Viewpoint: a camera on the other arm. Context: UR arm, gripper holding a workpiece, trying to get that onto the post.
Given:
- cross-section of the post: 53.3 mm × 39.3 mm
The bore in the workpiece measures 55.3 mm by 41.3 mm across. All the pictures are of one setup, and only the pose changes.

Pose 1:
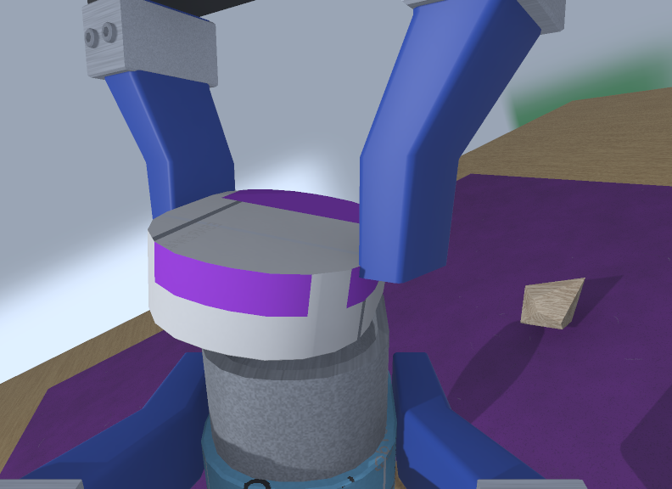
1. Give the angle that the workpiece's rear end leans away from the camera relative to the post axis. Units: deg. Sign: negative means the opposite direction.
-2
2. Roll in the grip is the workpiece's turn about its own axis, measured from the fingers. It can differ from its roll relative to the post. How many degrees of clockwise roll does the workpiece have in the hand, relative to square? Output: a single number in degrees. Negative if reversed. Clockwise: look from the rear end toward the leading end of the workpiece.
-22
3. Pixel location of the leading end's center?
x=280, y=287
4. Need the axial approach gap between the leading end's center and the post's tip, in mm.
5.9

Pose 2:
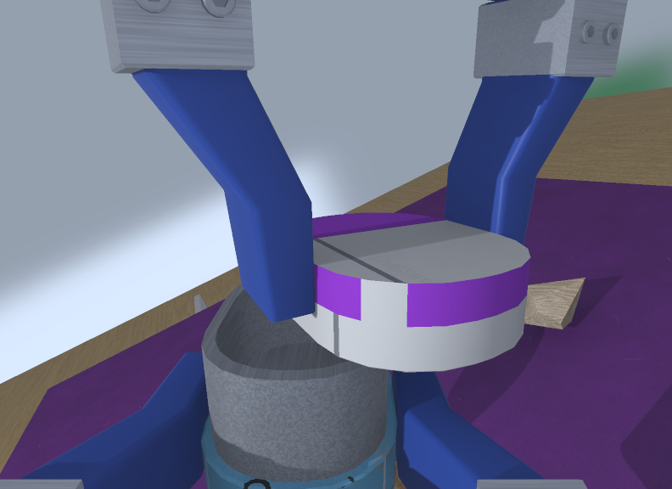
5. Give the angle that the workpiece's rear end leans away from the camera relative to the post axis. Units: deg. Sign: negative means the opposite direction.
+3
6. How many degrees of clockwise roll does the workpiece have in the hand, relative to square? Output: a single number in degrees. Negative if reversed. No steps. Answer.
0
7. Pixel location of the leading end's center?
x=391, y=305
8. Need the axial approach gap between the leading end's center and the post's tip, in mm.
1.7

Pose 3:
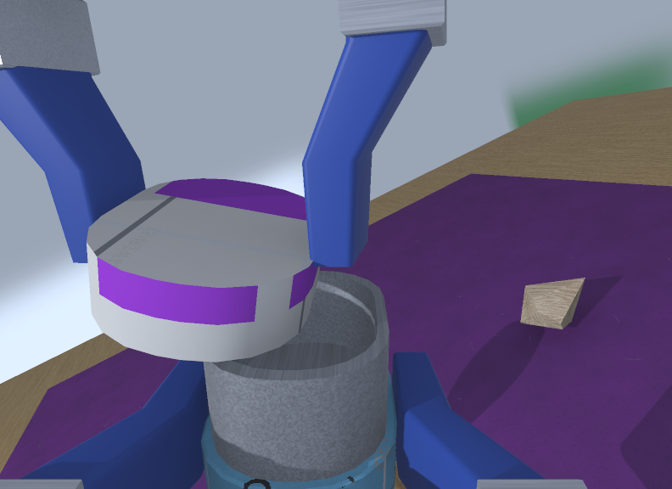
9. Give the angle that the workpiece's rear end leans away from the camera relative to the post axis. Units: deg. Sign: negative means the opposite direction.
-8
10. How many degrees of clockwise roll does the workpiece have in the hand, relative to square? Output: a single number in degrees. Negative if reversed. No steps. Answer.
-8
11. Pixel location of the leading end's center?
x=220, y=281
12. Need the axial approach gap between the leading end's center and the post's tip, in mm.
5.3

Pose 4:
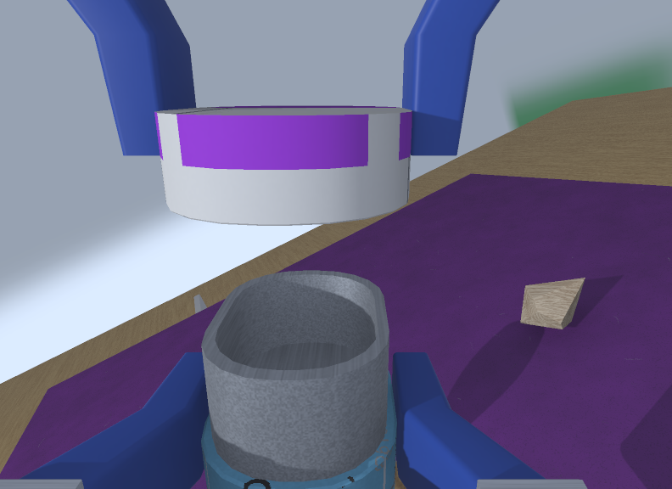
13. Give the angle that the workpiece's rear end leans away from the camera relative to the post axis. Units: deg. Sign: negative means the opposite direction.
0
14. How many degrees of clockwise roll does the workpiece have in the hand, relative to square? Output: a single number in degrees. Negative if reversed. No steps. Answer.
0
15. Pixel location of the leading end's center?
x=296, y=188
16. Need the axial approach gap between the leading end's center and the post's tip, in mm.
29.2

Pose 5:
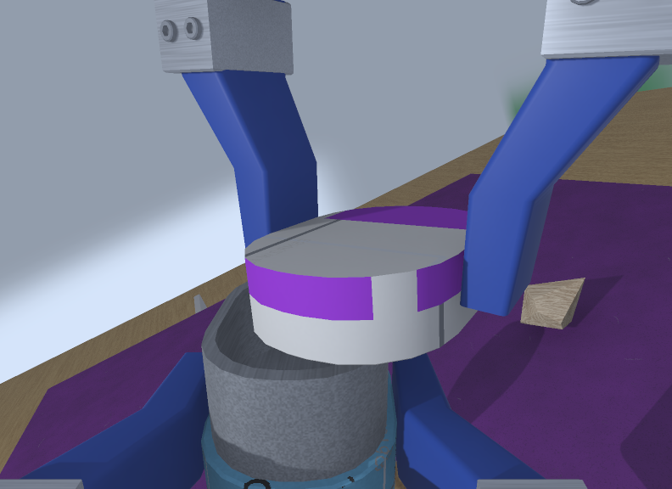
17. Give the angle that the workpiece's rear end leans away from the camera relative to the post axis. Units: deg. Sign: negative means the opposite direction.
+3
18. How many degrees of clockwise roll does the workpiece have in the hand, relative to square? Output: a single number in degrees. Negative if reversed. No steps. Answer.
0
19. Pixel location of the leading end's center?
x=377, y=299
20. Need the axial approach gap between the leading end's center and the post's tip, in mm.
2.9
